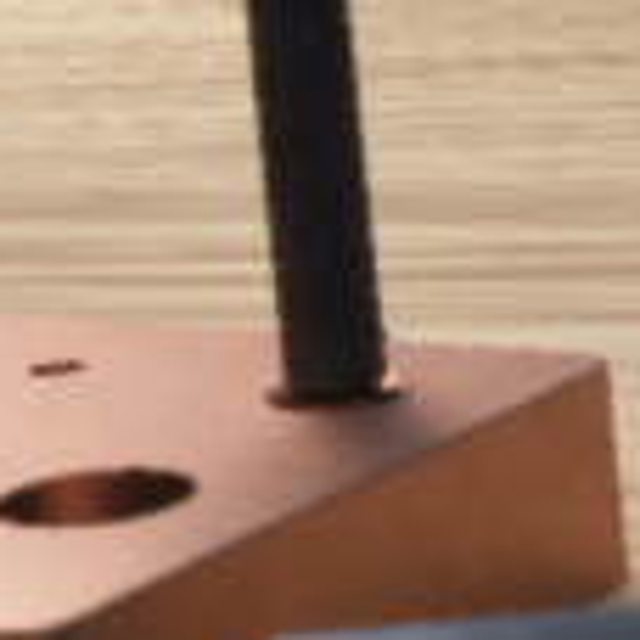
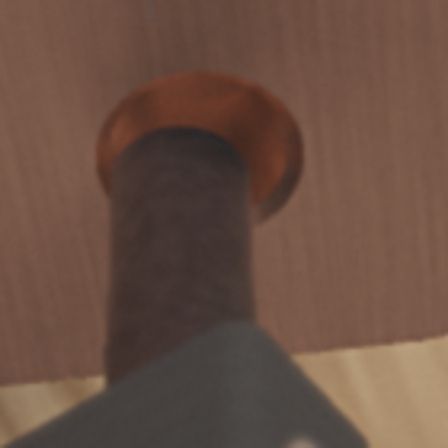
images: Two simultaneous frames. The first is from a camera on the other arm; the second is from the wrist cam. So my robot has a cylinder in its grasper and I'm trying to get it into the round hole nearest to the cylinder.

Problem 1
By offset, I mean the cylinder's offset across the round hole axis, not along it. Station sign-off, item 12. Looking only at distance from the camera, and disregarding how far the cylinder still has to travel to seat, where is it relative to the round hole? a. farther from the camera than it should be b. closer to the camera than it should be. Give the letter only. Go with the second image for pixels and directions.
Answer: a

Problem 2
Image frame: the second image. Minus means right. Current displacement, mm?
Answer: 1 mm
